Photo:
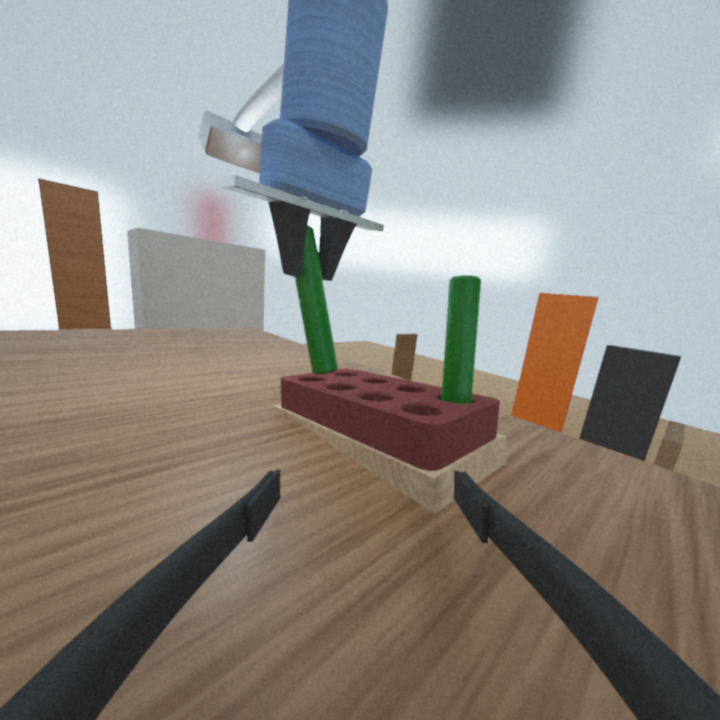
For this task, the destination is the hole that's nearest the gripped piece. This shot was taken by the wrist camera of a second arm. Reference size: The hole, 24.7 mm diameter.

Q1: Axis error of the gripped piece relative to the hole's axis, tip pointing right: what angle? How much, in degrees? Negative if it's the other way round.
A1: 10.2
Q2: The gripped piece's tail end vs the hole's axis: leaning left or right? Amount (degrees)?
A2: 10.2° left
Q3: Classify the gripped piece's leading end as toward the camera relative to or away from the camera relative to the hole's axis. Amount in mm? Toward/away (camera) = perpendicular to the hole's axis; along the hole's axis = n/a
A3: Can't tell exactly from this view: probably between 6.0 mm toward and 9.0 mm away. A closer look or another angle would help.
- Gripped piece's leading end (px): (325, 372)
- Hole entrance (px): (340, 386)
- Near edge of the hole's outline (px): (341, 389)
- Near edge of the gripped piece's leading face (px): (325, 373)
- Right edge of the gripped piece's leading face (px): (336, 370)
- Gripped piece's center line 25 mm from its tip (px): (319, 340)
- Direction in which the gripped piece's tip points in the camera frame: [0.16, 0.97, 0.16]
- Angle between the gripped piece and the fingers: 20.9°
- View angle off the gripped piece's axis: 81.5°
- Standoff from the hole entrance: 11.6 mm
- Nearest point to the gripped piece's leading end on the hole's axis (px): (341, 372)
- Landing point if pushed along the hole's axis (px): (325, 386)
